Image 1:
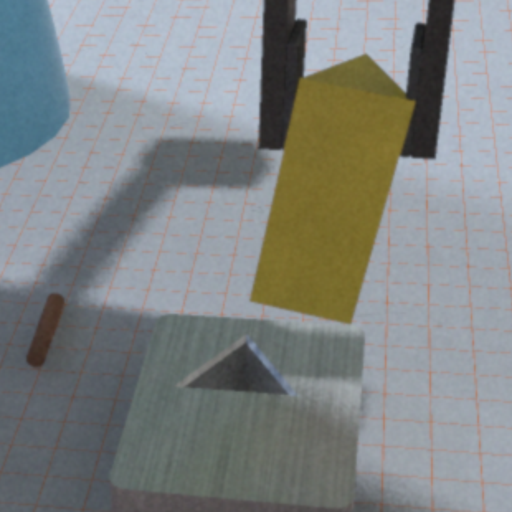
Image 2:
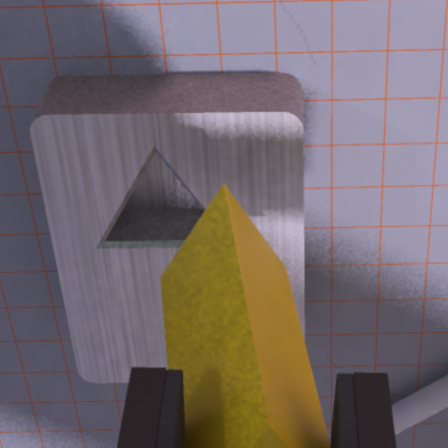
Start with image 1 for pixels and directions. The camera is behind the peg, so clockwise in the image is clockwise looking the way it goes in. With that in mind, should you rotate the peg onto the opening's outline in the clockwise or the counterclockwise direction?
Rotate it in the counterclockwise direction.
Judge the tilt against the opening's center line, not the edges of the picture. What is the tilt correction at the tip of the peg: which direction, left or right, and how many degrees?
Right, 9.2°
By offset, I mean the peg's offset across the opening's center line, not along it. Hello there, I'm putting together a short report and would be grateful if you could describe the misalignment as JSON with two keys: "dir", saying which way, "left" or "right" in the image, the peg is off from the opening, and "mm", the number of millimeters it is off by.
{"dir": "right", "mm": 13}
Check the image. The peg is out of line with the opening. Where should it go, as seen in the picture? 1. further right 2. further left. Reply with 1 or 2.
2
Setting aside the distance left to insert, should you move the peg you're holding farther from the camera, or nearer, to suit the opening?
Nearer
